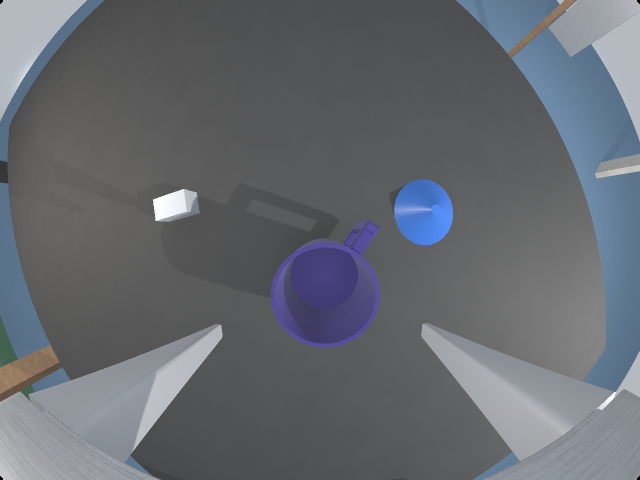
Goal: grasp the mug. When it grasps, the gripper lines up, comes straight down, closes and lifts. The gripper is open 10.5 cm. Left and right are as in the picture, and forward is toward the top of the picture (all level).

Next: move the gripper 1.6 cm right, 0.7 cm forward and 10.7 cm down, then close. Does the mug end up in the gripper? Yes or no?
No

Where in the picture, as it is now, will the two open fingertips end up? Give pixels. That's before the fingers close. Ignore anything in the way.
(281, 280) and (394, 278)

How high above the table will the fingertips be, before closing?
6.5 cm

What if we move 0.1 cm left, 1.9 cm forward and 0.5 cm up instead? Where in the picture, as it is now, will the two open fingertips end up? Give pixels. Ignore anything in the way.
(211, 299) and (426, 298)
